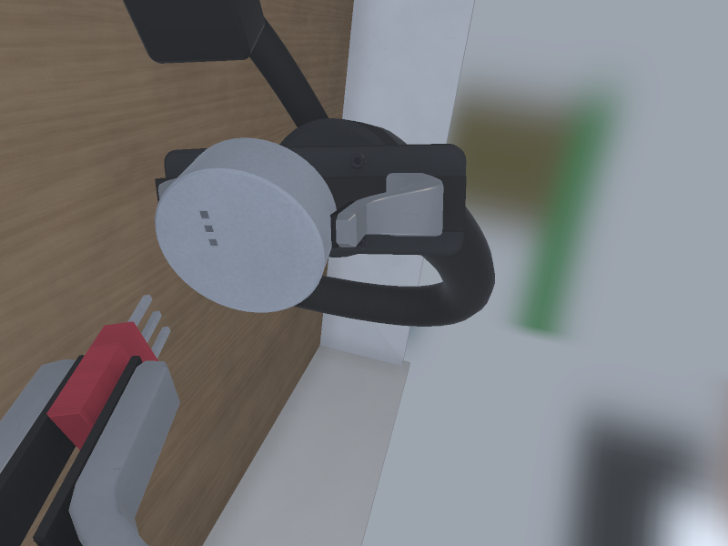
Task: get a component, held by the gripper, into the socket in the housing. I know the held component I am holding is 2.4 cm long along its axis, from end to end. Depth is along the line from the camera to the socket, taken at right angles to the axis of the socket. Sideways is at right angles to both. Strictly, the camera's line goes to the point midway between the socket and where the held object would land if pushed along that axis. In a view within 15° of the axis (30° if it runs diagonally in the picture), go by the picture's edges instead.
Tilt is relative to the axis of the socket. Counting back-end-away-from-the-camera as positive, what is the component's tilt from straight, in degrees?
-5 degrees
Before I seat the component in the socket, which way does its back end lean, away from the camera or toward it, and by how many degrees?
Toward the camera, by 5 degrees.
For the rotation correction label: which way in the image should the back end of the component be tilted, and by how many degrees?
Left, 5°
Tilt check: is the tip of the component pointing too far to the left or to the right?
left
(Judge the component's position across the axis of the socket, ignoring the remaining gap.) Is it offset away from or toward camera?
Toward
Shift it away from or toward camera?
Away
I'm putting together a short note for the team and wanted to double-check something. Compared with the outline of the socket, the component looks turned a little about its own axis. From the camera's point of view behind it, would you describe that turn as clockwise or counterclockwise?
Counterclockwise
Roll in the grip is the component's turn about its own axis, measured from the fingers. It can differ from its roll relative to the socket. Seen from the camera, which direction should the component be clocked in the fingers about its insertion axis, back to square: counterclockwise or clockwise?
clockwise
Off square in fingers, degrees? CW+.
-11°
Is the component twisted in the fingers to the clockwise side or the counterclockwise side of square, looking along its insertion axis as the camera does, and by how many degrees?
the counterclockwise side, 11 degrees
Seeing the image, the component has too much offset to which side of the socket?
The right
